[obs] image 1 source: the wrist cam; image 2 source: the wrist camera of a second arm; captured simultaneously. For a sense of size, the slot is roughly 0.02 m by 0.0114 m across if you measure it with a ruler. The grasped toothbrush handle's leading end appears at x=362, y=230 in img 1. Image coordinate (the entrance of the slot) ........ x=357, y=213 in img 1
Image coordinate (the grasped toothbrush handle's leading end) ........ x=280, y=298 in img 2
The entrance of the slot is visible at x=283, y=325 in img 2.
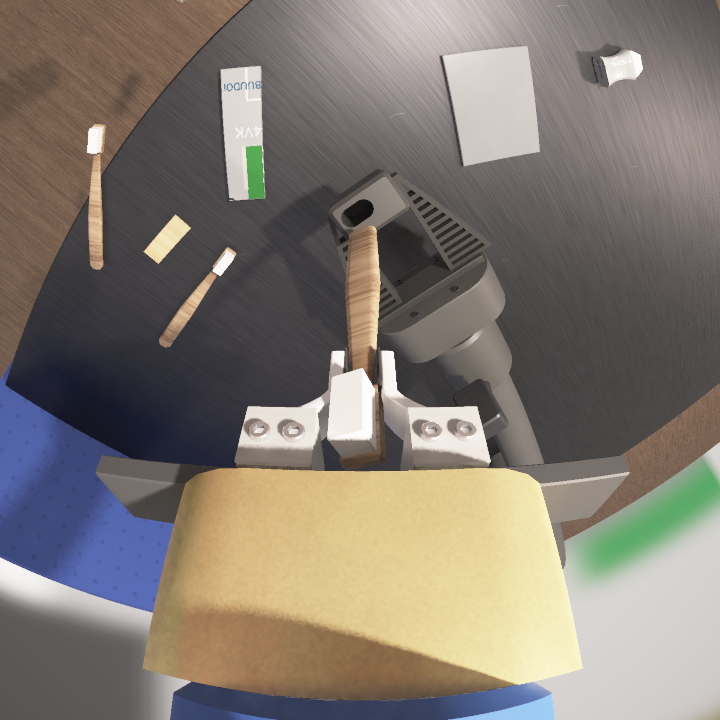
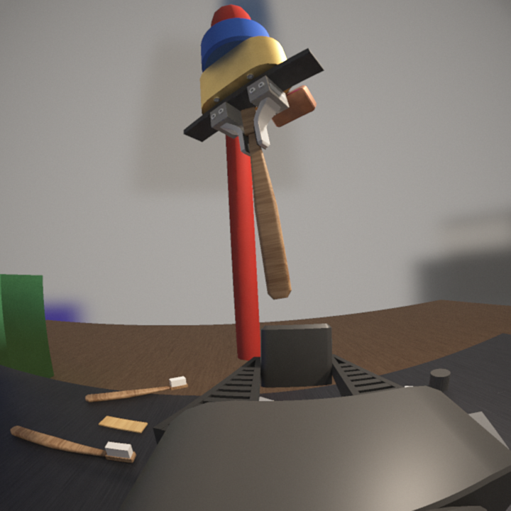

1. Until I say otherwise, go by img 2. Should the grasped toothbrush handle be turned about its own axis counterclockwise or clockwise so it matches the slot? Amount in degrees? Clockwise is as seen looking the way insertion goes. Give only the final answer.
12° counterclockwise
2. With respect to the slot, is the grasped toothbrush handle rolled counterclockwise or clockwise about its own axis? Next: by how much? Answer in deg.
12° clockwise
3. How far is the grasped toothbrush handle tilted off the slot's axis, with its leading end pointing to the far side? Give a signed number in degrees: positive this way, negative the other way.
8
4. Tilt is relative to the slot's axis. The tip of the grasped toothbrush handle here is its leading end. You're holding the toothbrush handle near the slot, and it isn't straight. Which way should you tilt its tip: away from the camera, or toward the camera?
toward
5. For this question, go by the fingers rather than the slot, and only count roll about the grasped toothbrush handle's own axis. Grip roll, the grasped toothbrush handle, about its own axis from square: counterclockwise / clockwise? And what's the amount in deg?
23° counterclockwise
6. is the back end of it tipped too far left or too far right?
left
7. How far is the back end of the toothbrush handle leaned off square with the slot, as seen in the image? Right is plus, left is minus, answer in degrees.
-8°
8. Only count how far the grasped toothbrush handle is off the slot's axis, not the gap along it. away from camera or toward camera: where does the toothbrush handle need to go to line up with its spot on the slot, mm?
away from camera, 7.0 mm
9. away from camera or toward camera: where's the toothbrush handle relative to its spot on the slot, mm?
toward camera, 7.0 mm
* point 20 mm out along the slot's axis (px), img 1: x=358, y=219
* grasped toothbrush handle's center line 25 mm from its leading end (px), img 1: x=362, y=251
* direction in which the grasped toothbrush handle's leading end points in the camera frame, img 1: [0.00, -0.65, 0.76]
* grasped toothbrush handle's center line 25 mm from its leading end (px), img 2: x=274, y=258
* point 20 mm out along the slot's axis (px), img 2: x=283, y=293
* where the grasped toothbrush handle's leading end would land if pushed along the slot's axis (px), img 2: x=280, y=325
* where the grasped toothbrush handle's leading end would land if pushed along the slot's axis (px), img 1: x=361, y=224
